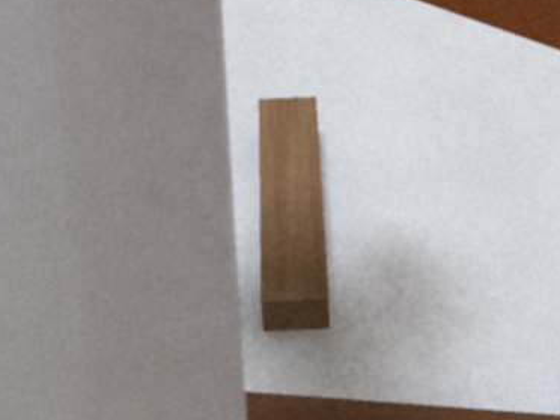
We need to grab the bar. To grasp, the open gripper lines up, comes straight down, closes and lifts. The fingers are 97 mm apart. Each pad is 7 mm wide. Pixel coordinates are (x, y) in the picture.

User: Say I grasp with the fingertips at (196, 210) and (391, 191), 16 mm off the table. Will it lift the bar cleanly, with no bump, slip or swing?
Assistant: Yes.
